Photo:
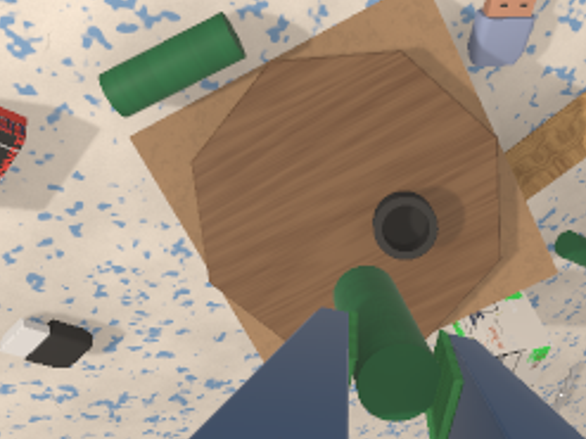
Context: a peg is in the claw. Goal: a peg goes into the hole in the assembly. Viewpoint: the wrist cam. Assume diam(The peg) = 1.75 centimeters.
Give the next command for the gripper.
Tilt the peg's rear end 8 degrees left and 3 degrees up in the image, pivoting on its leading end. Move the peg 16 mm right and 3 mm up in the image. Then slide it straight in.
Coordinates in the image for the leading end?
(364, 295)
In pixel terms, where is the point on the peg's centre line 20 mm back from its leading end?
(376, 324)
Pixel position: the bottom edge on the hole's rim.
(405, 252)
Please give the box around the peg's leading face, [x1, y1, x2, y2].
[333, 265, 396, 324]
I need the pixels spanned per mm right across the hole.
2.6
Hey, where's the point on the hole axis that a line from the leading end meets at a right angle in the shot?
(422, 285)
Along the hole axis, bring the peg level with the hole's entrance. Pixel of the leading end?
(364, 236)
